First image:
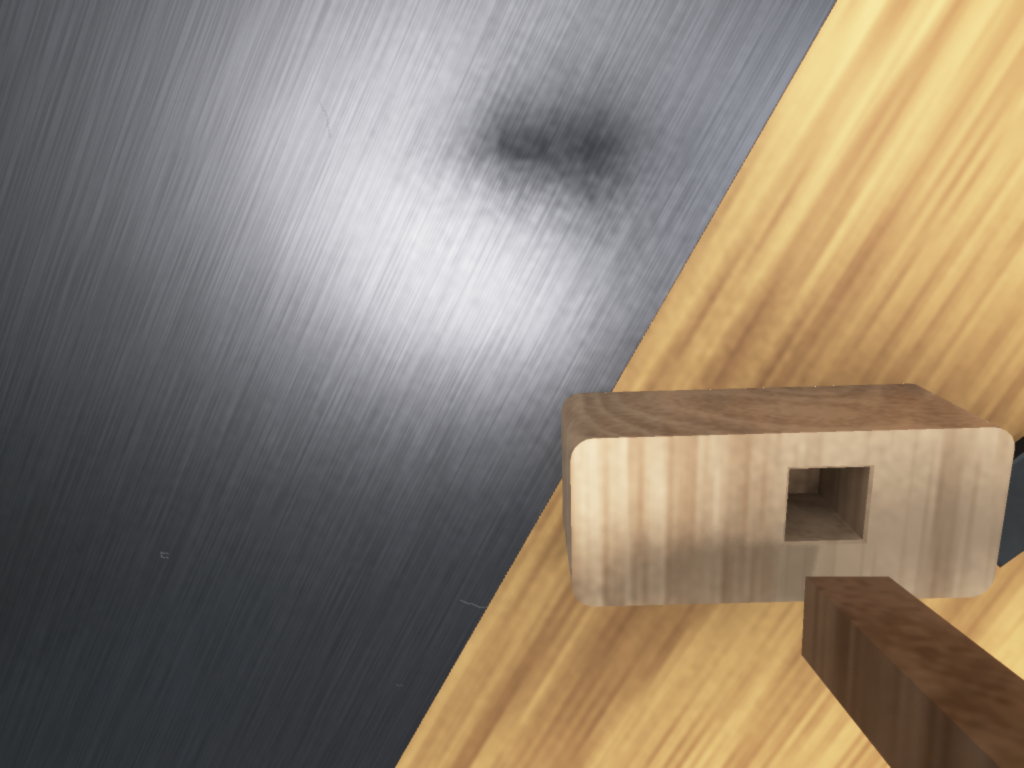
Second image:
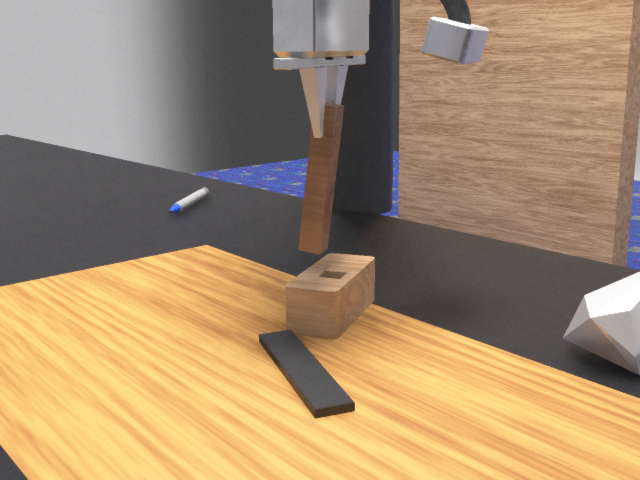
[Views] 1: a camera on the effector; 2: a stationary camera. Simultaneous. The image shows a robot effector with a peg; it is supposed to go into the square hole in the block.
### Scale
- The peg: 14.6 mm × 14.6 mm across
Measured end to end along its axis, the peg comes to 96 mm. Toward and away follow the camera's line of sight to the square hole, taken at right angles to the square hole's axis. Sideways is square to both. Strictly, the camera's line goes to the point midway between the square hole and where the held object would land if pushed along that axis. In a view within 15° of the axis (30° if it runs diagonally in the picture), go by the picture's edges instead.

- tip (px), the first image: (844, 615)
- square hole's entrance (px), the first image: (827, 505)
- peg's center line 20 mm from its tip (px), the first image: (902, 673)
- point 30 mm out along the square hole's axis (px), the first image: (905, 587)
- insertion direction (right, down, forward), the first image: [0.01, -0.26, 0.96]
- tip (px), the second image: (313, 249)
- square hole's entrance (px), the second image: (332, 274)
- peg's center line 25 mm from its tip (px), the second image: (317, 213)
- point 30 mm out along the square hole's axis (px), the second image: (331, 229)
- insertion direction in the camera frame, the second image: [0.02, 0.97, 0.24]
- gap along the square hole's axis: 15 mm
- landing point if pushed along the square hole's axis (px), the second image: (313, 271)
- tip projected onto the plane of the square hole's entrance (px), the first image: (812, 572)
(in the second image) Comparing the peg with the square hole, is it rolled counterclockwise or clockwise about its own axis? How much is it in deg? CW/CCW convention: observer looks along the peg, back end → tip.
2 degrees clockwise
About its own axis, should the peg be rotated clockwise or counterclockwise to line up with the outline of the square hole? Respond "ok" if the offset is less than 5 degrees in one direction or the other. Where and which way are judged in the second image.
ok
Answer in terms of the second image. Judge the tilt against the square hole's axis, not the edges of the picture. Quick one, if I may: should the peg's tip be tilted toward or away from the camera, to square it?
Toward
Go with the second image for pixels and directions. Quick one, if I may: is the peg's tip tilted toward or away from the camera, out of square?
Away
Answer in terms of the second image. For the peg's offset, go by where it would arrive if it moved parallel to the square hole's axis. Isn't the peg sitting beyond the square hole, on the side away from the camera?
Yes
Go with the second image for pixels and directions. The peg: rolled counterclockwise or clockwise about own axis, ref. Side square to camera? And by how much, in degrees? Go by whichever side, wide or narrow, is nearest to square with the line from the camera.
22 degrees clockwise
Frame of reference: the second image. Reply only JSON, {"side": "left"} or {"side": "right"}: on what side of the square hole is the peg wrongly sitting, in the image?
{"side": "left"}
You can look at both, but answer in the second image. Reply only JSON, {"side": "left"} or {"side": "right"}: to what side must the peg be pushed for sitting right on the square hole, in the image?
{"side": "right"}
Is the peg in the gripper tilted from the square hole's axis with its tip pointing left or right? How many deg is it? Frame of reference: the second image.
7 degrees left
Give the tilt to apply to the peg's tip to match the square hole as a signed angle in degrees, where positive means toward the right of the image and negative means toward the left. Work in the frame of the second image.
+7°
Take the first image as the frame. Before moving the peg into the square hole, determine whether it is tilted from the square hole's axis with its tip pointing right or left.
left
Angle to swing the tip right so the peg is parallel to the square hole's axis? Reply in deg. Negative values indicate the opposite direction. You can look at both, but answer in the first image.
6
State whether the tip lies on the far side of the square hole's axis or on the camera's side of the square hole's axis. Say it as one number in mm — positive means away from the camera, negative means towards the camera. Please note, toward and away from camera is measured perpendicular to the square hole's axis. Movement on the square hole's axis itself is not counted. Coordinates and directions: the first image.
10
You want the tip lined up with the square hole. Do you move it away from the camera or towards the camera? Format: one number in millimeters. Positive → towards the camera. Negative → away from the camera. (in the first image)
10
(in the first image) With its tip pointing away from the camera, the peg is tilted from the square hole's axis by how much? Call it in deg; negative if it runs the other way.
6
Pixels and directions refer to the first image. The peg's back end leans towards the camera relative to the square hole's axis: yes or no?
yes
